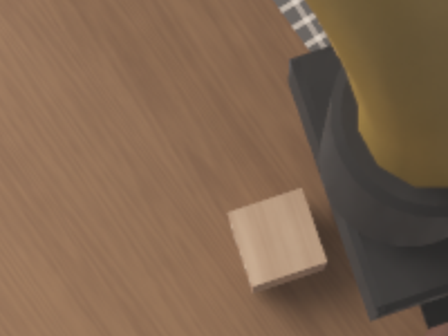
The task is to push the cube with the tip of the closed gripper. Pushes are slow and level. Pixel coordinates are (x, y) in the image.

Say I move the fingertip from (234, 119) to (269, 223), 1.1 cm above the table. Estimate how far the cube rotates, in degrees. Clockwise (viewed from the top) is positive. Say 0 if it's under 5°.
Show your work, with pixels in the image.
In the image, it goes mostly down.
The center of mass is at (276, 242).
The push's line passes through the center of mass.
Pushing down, through the center of mass, slides it with almost no turn.
Answer: 0
